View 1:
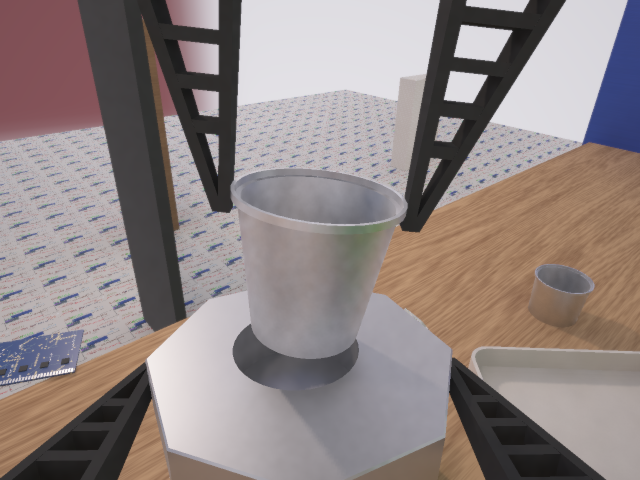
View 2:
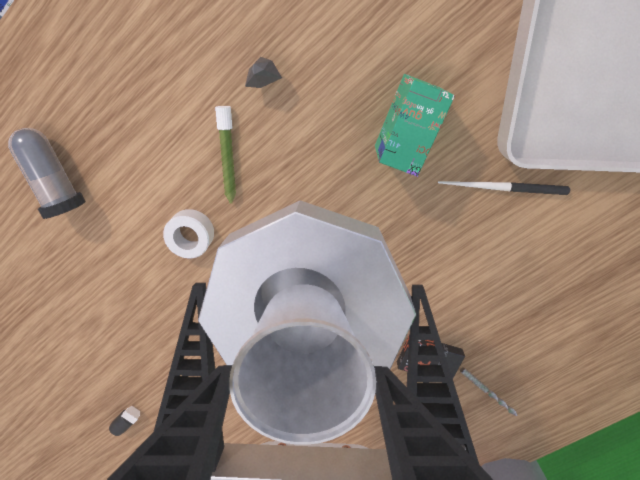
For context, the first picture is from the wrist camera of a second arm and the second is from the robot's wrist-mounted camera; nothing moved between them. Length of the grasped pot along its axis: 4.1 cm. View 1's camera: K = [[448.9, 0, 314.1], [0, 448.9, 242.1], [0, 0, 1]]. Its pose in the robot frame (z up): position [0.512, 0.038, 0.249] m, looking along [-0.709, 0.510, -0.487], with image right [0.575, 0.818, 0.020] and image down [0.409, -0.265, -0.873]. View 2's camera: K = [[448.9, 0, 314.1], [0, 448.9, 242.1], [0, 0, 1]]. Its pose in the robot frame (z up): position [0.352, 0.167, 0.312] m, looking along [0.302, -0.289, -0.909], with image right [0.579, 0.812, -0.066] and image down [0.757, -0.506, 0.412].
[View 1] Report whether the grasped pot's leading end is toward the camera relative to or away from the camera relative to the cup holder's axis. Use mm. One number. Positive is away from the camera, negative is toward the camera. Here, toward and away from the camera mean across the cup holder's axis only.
-0.2
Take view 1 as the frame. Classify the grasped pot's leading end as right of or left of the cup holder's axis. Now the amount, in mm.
Right, 2.5 mm
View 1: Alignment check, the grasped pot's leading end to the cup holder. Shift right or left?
Left
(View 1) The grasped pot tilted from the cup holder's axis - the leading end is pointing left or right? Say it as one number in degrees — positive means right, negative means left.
-5
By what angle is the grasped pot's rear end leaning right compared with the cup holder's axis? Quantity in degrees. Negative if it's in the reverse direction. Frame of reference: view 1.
5
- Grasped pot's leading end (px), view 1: x=304, y=324
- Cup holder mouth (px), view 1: x=296, y=345
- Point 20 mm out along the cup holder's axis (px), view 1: x=295, y=288
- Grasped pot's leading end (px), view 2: x=303, y=320
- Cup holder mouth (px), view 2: x=299, y=310
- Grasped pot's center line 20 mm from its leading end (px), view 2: x=303, y=348
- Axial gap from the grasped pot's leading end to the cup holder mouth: 7.9 mm
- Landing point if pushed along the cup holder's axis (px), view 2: x=305, y=310
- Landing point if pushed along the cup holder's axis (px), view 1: x=304, y=346
